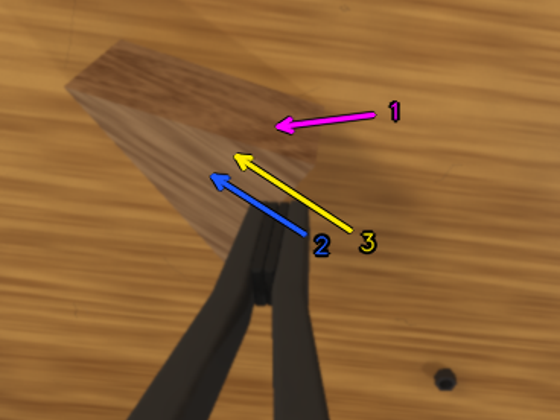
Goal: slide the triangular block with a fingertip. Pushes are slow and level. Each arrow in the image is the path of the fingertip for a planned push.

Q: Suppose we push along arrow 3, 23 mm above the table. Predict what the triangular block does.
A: It slides along with almost no turn.
